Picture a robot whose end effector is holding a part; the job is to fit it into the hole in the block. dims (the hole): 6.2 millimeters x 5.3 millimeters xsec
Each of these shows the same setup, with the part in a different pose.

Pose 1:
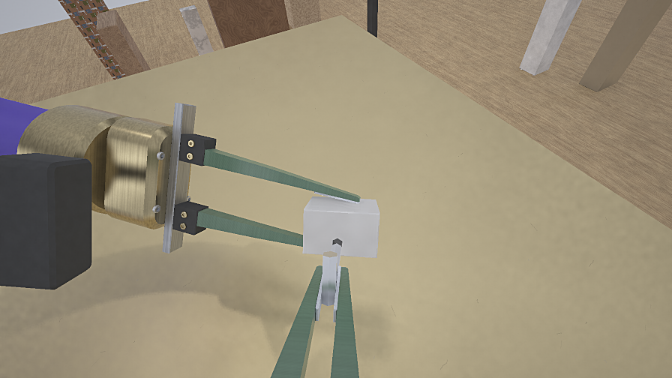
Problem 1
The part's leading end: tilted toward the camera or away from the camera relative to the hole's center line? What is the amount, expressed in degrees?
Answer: 0 degrees

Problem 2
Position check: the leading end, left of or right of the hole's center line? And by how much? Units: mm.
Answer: 0 mm
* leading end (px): (336, 248)
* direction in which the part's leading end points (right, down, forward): [0.05, -0.17, 0.98]
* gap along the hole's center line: 6 mm

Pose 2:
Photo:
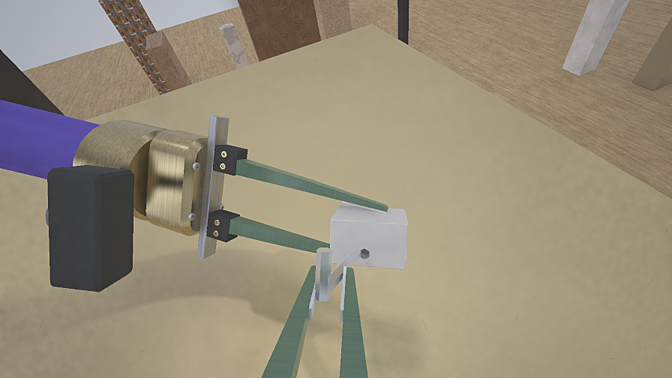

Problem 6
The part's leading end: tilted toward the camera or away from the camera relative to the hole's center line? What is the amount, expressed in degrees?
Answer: 0 degrees

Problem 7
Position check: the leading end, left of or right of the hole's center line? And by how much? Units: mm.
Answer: left, 4 mm
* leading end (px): (356, 252)
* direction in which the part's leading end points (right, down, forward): [0.33, -0.10, 0.94]
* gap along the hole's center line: 5 mm

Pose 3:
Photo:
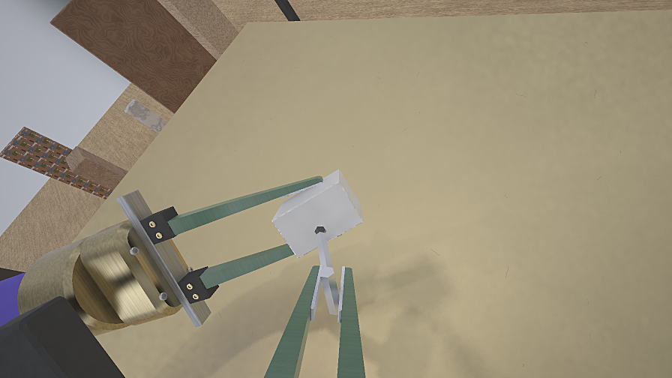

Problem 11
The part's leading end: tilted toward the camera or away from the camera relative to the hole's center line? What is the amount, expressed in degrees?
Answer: toward, 10 degrees

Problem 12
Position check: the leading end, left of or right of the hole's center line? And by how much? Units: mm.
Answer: right, 1 mm
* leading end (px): (320, 236)
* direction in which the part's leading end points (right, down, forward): [-0.17, -0.41, 0.89]
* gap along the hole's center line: 2 mm

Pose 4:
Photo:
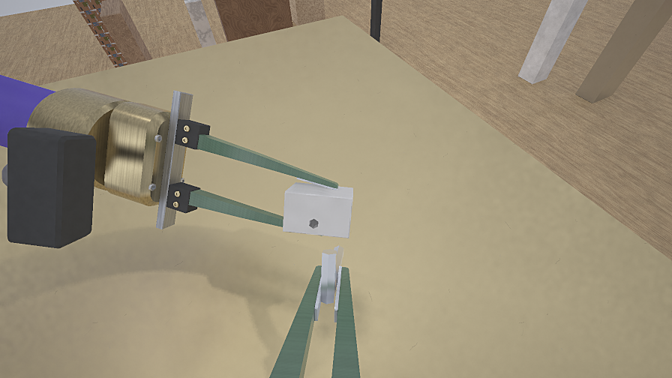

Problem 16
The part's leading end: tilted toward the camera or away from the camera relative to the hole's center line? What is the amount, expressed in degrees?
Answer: away, 2 degrees

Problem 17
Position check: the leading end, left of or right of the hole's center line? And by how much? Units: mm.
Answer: right, 17 mm
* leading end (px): (339, 250)
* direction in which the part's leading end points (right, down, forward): [0.09, -0.13, 0.99]
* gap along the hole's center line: 25 mm

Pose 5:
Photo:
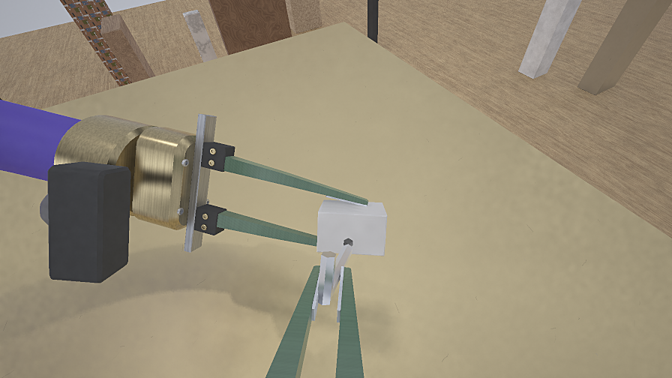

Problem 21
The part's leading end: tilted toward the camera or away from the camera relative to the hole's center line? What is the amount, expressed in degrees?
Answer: toward, 1 degree

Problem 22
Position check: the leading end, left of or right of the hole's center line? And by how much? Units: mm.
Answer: 0 mm
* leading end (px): (347, 249)
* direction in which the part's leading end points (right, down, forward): [0.22, -0.17, 0.96]
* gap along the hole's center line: 23 mm

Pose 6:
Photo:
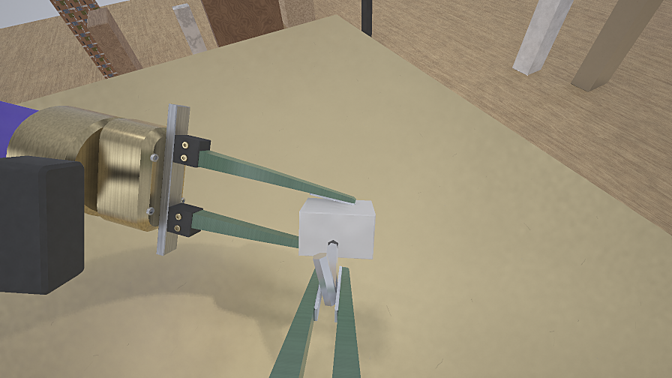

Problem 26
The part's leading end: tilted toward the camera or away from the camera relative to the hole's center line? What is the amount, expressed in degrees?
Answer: 0 degrees
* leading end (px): (332, 247)
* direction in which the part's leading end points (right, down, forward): [0.00, -0.18, 0.98]
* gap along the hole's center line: 6 mm

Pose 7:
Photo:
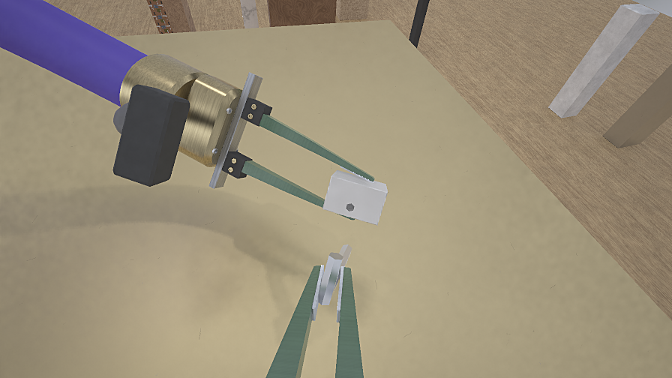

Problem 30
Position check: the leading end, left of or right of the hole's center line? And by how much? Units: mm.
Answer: right, 5 mm
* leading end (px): (347, 249)
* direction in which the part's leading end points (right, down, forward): [0.20, -0.17, 0.97]

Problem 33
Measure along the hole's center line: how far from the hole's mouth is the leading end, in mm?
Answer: Hard to tell from nearly end-on: roughly 39 to 61 mm. A side view would settle it.

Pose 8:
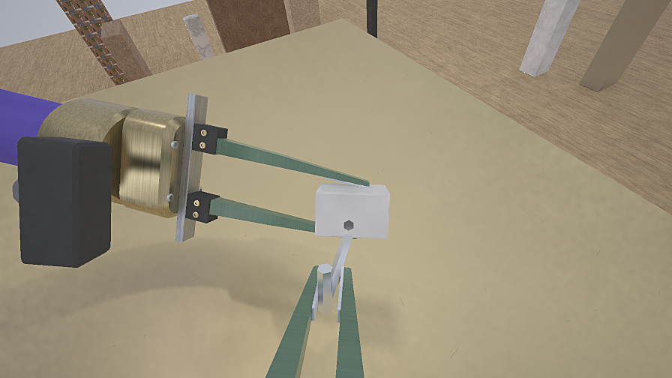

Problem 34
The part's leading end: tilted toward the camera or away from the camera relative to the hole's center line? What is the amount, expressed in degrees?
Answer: toward, 14 degrees
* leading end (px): (347, 238)
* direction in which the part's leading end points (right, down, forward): [0.21, -0.38, 0.90]
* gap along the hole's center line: 12 mm
